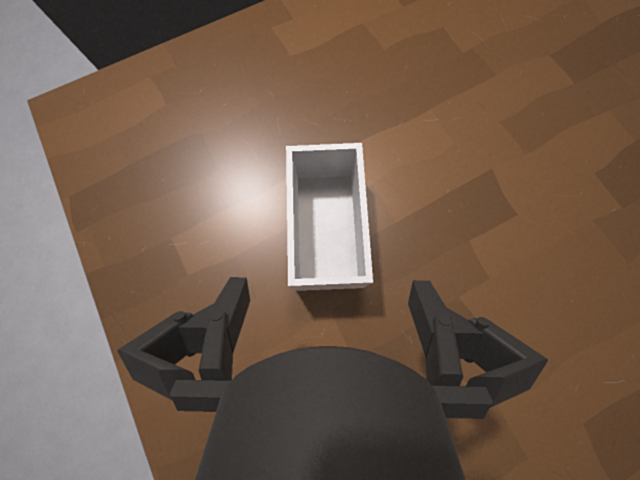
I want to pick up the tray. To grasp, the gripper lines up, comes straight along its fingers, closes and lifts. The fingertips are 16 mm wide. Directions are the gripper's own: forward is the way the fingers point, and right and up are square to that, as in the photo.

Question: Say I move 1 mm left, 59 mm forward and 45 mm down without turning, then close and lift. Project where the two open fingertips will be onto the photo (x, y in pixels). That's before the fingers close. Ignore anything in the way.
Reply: [273, 282] and [381, 284]

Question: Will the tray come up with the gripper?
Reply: Yes.

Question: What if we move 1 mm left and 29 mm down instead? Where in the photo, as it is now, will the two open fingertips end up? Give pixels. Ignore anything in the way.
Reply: [252, 329] and [398, 332]

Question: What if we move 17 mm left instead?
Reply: [214, 289] and [374, 291]
